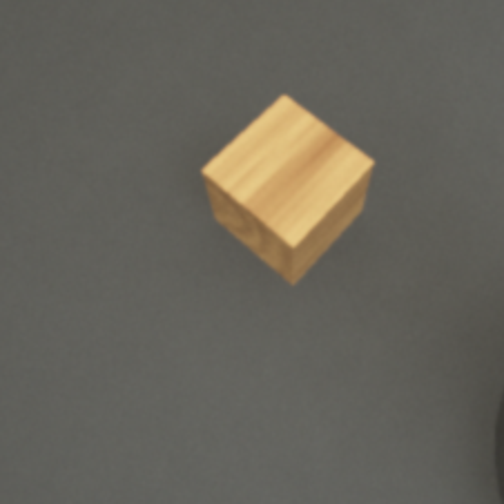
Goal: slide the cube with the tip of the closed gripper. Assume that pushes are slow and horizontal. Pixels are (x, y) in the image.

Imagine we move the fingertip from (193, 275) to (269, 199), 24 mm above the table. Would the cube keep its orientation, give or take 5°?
Yes
